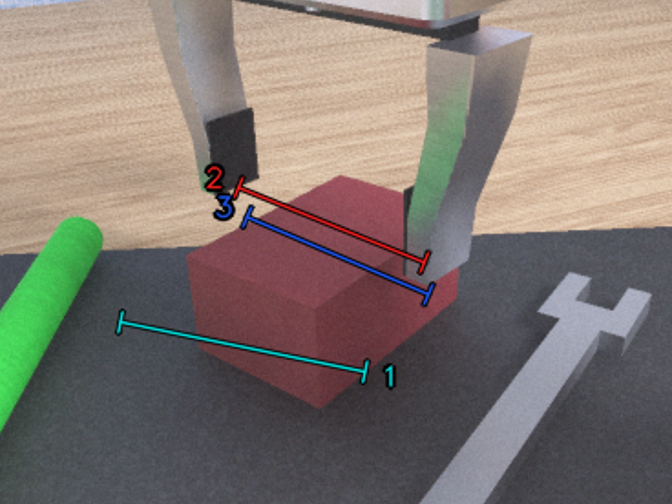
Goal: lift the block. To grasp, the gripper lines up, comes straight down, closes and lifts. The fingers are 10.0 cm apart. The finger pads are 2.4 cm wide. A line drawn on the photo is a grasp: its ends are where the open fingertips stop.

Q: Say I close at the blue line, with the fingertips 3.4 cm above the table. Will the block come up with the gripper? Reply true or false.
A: true
